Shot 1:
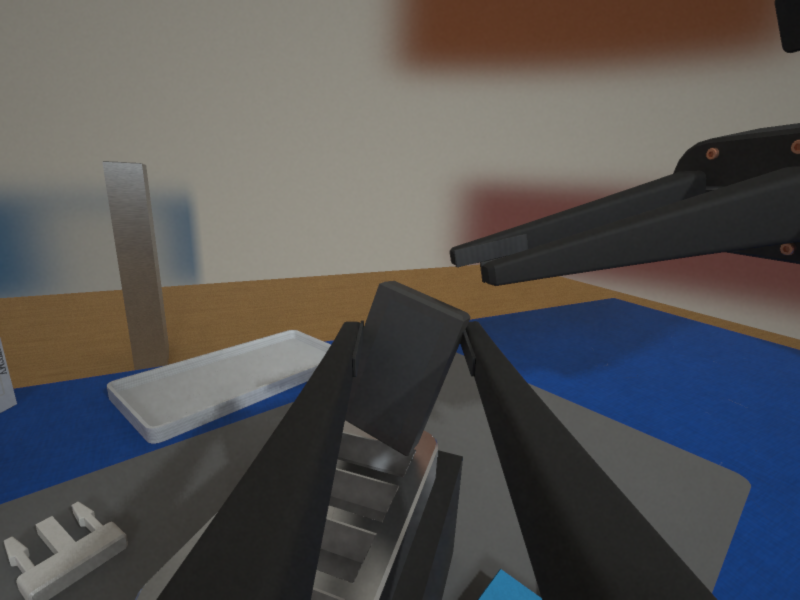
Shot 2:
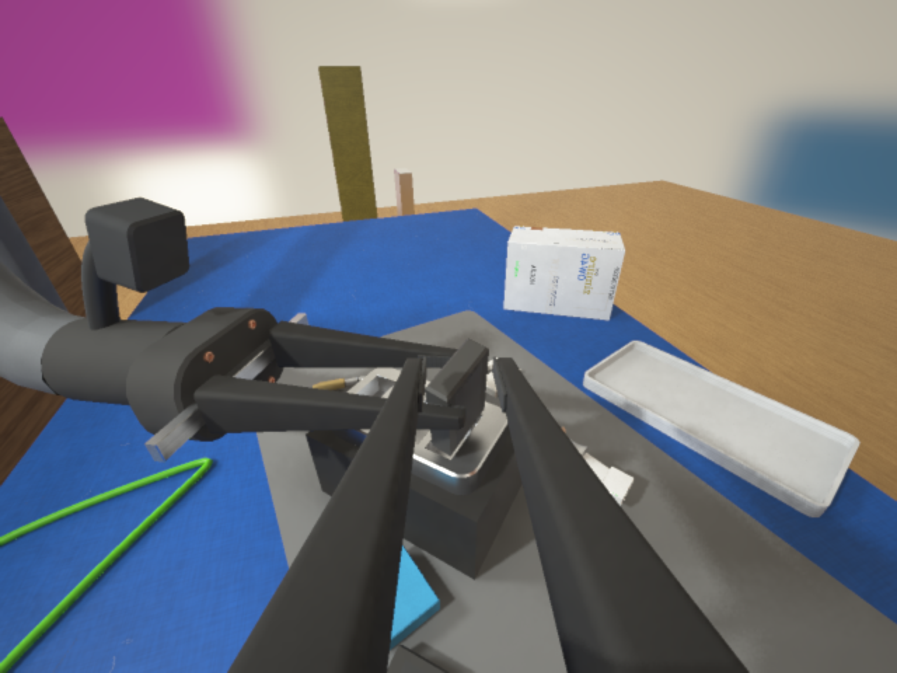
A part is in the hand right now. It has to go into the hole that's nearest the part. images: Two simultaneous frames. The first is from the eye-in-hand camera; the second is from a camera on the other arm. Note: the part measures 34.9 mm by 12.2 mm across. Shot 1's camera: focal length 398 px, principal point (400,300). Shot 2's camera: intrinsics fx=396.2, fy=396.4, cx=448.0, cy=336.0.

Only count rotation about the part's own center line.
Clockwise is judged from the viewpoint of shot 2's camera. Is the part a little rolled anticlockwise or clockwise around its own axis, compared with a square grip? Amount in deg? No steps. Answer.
23° clockwise

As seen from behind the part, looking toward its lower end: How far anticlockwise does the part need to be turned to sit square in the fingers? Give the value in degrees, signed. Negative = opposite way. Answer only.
23

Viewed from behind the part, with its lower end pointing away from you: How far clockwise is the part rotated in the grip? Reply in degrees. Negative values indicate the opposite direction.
23
